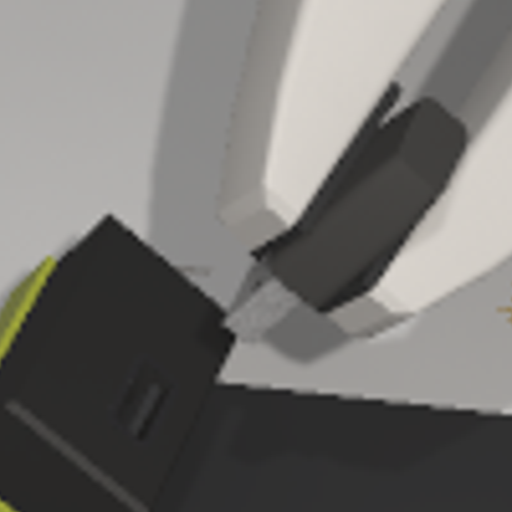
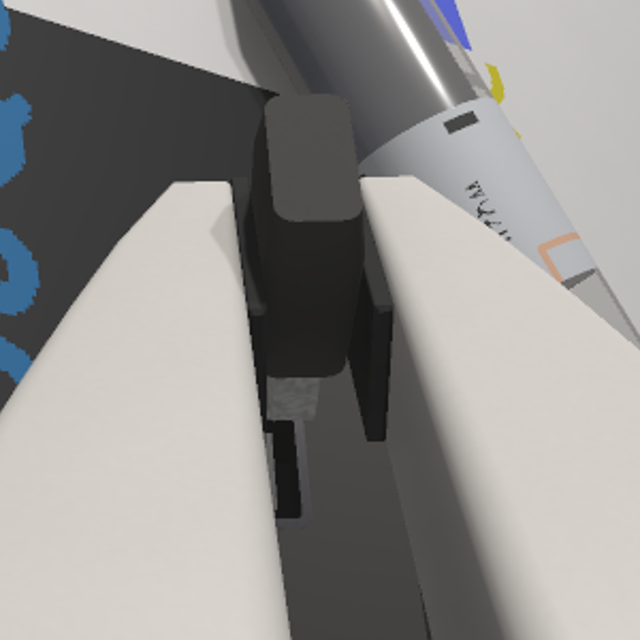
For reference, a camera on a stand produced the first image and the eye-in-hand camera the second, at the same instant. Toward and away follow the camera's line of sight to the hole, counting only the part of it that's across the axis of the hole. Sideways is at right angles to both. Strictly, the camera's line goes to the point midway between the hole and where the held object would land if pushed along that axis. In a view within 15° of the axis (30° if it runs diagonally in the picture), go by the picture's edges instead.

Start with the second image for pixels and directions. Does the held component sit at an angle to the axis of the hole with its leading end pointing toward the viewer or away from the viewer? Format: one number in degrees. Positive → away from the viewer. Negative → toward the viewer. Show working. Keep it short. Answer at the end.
If it were straight, the held component would be seen about 29° from end-on
It's seen about 29° from end-on
Its tail end leans 29 - 29 = 0°
Answer: 0
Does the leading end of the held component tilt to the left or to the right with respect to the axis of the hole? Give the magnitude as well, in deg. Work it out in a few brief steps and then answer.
Leading end at [287, 368]
30 mm back along its center line: [307, 199]
If it were straight, that would be at [307, 199]
The difference has a component of 0.0 px to the right
At about 11.5 px/mm, that's 0.0 / 11.5 = 0.0 mm
Its tail end leans asin(0.0 / 30) = 0° that way
Answer: 0 deg
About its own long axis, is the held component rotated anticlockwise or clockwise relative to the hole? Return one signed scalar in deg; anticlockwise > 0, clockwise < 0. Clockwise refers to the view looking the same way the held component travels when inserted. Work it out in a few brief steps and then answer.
Across its leading end, its midline runs from [266, 369] to [309, 368]
Matched to the hole, that would run from [266, 369] to [309, 368]
So it's rolled about 0°
Answer: 0
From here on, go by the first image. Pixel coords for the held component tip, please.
[249, 307]
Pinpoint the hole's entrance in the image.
[143, 400]
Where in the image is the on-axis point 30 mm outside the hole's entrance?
[283, 276]
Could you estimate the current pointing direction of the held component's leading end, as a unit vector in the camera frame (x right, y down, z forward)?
[-0.60, 0.41, 0.69]
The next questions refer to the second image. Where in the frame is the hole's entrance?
[276, 467]
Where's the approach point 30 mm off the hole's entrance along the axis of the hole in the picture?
[291, 336]
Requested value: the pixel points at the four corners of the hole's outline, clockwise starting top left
[252, 419], [293, 418], [302, 518], [259, 519]
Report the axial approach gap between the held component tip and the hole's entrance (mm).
23.1
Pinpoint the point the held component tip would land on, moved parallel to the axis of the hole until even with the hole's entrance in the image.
[276, 466]
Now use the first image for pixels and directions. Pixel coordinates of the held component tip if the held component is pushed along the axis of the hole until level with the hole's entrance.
[143, 401]
